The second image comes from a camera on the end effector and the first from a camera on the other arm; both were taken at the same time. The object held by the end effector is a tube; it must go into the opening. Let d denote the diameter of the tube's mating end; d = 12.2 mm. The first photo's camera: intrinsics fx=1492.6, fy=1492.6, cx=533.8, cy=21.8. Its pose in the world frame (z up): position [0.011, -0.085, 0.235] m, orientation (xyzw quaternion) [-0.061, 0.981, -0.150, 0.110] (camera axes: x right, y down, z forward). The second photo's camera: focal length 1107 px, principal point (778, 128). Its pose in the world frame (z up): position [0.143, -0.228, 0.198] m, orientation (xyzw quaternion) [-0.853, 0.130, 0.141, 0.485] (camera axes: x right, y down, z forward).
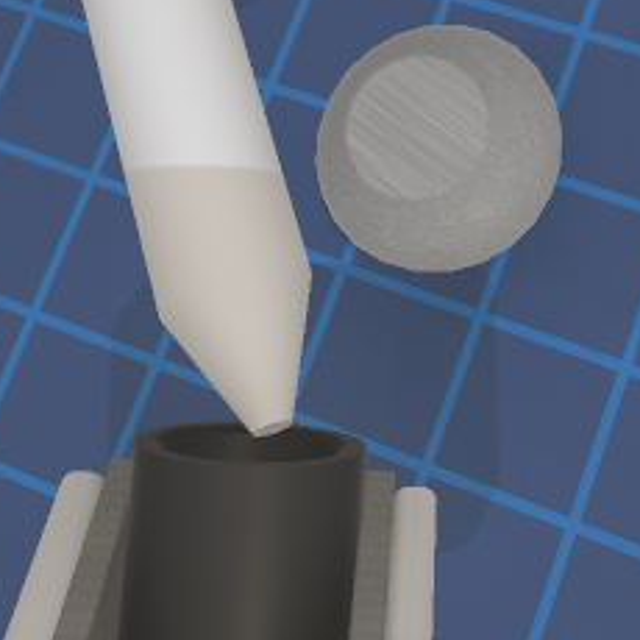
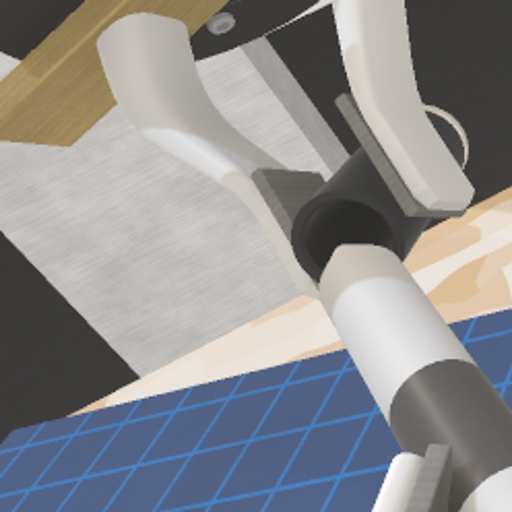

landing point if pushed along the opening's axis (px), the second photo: (345, 251)
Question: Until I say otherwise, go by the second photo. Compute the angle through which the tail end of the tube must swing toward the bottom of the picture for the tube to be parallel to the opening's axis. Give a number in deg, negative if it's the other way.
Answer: -3
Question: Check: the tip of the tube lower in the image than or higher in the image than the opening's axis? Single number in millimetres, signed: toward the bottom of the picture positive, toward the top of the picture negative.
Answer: 1
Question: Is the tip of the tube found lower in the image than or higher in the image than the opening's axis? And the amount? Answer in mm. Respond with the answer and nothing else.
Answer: lower, 1 mm
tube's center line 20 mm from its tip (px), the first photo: (209, 194)
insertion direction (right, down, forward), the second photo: [-0.05, -0.30, 0.95]
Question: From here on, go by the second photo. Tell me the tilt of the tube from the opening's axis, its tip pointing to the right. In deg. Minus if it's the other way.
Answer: -31
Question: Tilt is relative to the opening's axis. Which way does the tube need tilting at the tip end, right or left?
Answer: Right
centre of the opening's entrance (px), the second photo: (348, 242)
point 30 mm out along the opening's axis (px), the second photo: (274, 336)
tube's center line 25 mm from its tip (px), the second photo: (390, 326)
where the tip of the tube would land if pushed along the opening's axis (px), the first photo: (271, 441)
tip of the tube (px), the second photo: (343, 253)
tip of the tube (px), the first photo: (272, 428)
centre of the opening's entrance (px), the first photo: (251, 442)
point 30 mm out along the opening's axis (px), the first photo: (282, 46)
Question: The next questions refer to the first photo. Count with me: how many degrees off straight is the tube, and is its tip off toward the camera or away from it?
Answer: 25 degrees, toward the camera.
